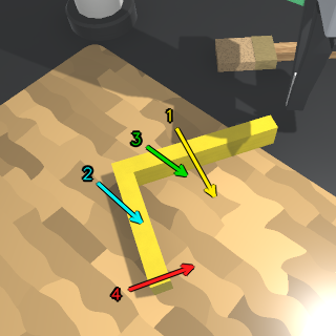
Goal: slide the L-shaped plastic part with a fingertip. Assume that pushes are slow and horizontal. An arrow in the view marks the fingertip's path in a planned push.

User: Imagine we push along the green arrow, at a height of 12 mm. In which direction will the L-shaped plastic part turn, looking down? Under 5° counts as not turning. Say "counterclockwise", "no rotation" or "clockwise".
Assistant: clockwise

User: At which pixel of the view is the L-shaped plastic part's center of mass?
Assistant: (177, 182)

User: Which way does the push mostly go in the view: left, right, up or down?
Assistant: right

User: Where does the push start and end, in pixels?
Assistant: From (147, 147) to (185, 174)
